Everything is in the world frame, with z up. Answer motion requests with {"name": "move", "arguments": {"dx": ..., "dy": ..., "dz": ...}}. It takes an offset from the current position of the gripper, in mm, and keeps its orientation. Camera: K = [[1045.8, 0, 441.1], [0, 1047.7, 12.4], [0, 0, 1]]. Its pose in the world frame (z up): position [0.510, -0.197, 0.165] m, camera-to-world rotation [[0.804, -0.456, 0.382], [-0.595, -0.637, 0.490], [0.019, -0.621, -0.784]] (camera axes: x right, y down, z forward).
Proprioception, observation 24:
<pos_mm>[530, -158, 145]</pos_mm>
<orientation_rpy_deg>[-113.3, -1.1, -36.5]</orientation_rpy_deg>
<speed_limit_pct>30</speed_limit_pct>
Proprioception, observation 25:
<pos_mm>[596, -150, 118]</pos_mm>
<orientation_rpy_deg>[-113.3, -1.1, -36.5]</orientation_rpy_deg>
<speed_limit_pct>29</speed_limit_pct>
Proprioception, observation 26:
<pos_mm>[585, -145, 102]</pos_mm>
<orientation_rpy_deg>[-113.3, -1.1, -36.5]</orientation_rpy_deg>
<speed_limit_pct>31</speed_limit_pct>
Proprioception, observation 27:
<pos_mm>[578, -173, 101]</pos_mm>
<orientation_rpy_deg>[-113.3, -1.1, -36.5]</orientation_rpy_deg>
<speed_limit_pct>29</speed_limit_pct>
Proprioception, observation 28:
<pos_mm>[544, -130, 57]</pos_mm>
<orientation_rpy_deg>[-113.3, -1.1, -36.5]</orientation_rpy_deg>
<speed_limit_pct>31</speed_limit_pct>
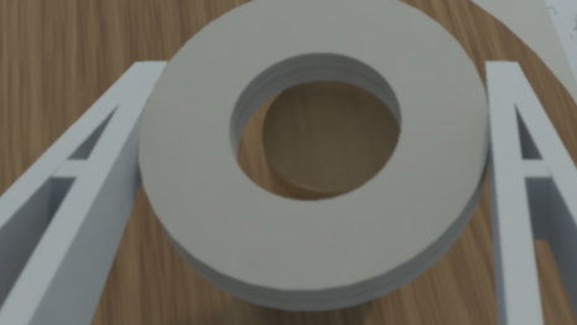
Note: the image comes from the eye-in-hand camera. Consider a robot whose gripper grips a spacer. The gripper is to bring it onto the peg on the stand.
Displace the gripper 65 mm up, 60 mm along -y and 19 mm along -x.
{"name": "move", "arguments": {"dx": -19, "dy": -60, "dz": 65}}
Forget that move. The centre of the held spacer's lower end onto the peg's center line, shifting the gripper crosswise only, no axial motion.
{"name": "move", "arguments": {"dx": 4, "dy": 4, "dz": 0}}
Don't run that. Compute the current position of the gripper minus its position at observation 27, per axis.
[-34, 43, -44]
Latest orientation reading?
[-113.3, -1.1, -36.5]
